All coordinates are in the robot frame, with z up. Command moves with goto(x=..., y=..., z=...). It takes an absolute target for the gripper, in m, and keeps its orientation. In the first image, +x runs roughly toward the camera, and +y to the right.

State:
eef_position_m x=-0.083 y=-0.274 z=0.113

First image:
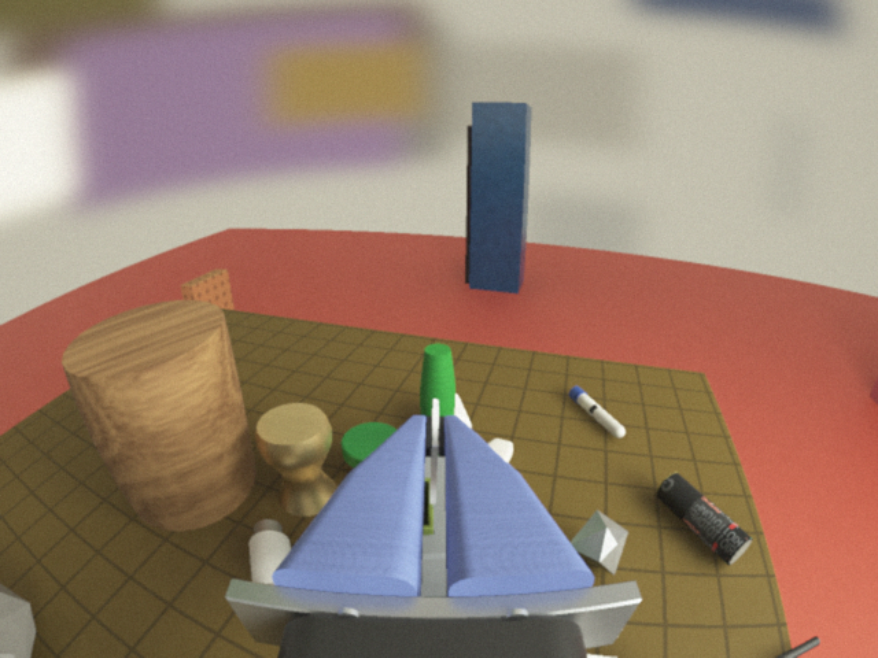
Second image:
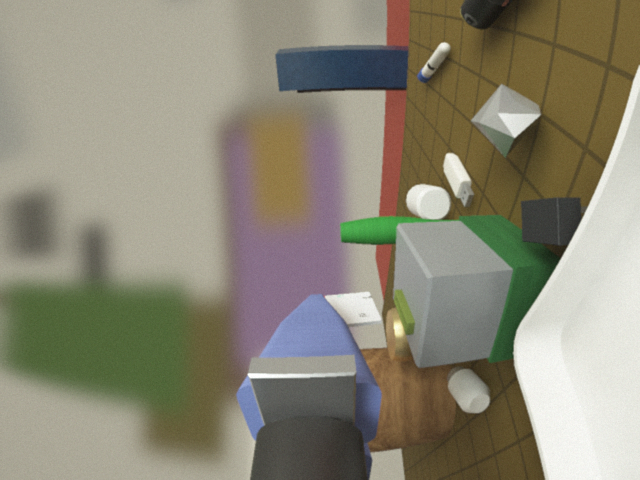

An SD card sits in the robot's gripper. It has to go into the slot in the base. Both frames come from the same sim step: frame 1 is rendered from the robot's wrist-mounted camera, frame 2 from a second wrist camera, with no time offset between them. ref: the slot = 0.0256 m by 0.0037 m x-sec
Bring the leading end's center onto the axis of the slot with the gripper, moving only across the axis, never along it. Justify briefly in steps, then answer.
Now at x=-0.083 y=-0.274 z=0.113
Move by x=0.000 y=-0.004 z=0.000
x: -0.083 + 0.000 = -0.083
y: -0.274 - 0.004 = -0.278
z: 0.113 + 0.000 = 0.113
=> goto(x=-0.083, y=-0.278, z=0.113)
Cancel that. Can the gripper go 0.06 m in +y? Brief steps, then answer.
Now at x=-0.083 y=-0.274 z=0.113
Move by x=0.000 y=0.060 z=0.000
x: -0.083 + 0.000 = -0.083
y: -0.274 + 0.060 = -0.214
z: 0.113 + 0.000 = 0.113
=> goto(x=-0.083, y=-0.214, z=0.113)
